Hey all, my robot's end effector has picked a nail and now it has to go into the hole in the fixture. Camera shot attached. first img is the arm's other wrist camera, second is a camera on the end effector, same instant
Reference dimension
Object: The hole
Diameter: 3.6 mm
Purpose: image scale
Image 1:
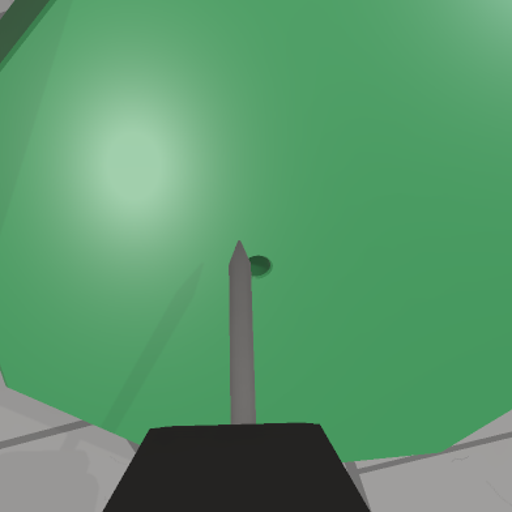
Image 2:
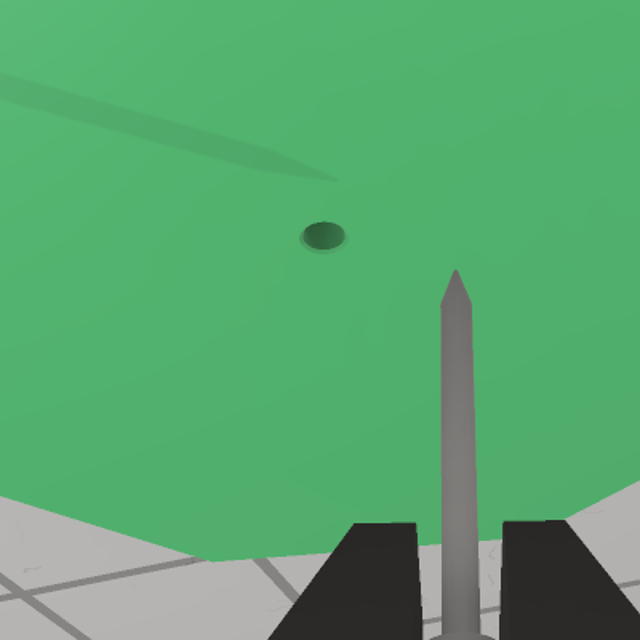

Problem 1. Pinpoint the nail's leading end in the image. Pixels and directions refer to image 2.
x=455, y=271
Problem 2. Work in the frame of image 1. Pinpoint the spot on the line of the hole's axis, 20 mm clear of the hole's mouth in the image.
x=277, y=388
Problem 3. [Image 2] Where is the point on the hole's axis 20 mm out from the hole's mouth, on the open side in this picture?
x=331, y=442
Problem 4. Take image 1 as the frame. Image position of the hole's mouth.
x=256, y=267
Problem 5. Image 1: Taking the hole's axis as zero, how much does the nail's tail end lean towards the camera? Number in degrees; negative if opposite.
-4
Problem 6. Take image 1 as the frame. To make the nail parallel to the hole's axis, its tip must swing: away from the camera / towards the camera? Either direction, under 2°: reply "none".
away
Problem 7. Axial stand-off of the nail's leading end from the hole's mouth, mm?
6.6 mm
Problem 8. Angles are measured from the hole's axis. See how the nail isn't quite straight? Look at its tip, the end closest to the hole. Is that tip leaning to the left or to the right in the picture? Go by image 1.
Right
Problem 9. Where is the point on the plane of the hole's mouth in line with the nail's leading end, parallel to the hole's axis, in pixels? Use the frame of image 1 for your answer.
x=233, y=204
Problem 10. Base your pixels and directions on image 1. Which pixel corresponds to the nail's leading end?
x=239, y=241
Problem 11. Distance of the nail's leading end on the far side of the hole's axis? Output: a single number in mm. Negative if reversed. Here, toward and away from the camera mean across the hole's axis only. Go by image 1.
-10.7
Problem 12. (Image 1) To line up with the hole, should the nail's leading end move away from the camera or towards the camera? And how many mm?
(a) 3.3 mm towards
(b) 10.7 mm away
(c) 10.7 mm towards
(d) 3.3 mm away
b
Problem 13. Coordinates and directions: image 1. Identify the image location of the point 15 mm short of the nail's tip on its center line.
x=241, y=346
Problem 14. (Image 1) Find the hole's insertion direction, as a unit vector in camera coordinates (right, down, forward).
[-0.10, -0.72, 0.69]
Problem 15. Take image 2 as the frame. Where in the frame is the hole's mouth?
x=324, y=238
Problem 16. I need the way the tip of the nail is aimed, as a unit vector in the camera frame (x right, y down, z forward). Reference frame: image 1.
[-0.01, -0.77, 0.63]
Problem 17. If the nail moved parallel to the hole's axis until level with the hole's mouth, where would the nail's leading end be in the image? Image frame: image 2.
x=448, y=208
